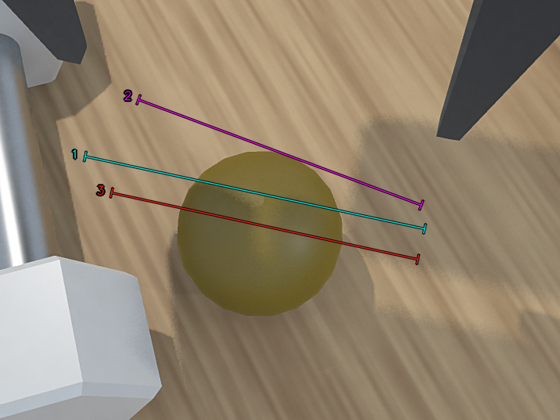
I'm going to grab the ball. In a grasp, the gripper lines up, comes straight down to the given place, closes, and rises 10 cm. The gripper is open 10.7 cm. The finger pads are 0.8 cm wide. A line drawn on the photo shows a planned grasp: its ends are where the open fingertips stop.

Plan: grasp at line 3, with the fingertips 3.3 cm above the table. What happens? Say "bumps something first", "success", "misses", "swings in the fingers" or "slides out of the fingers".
success
